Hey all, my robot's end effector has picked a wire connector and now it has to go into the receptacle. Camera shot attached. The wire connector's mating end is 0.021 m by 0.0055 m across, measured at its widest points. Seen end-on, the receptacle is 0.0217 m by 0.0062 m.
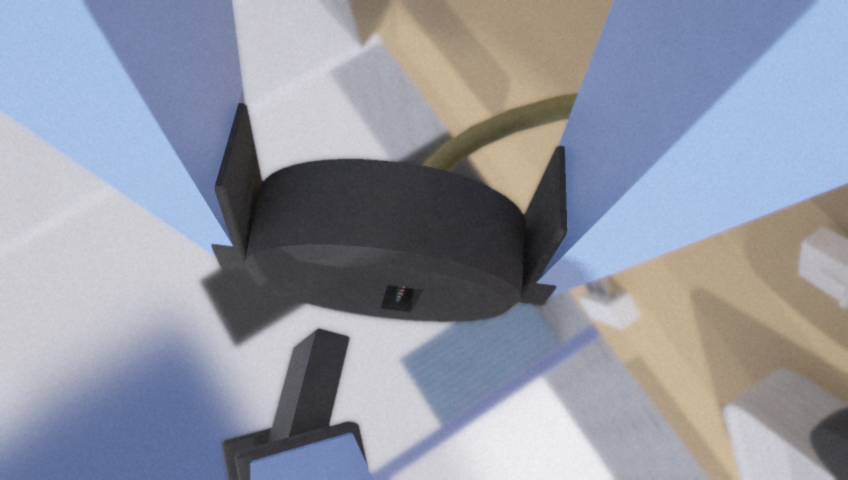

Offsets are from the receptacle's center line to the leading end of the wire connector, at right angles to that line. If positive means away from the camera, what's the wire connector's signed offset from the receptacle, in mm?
-7 mm
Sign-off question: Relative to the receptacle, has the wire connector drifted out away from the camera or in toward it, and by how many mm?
In toward the camera, 7 mm
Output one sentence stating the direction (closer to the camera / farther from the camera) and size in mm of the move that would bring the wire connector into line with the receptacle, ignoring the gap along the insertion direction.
Move it 7 mm farther from the camera.
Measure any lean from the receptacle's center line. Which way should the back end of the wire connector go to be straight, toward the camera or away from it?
Away from the camera, by 4°.
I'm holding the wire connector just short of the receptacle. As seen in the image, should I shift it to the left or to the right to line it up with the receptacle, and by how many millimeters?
To the right, 13 mm
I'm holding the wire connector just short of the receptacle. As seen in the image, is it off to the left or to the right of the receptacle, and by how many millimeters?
To the left, 13 mm
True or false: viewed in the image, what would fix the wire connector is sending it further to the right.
True
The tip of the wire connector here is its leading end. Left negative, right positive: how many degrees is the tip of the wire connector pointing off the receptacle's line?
5°
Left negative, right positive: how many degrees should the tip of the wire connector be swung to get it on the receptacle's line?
-5°
